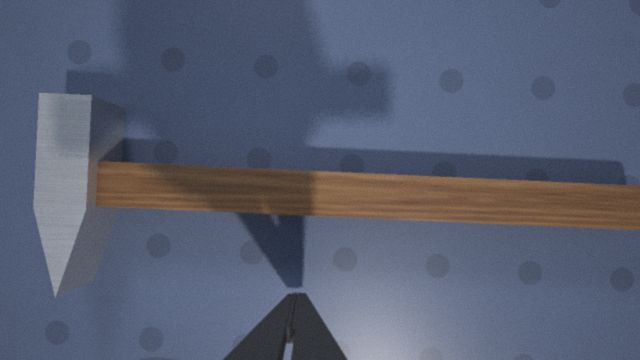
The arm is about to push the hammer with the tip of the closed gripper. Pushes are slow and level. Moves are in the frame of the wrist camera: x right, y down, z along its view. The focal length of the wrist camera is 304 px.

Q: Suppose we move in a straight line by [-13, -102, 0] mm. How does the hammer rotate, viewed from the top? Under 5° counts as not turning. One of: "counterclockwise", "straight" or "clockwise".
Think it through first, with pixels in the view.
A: The push goes from [297, 298] to [269, 66].
In the view, it goes mostly up.
The center of mass is at [131, 179].
The push's line passes right of the center of mass.
Pushing up, right of the center of mass, turns it counterclockwise.
Answer: counterclockwise
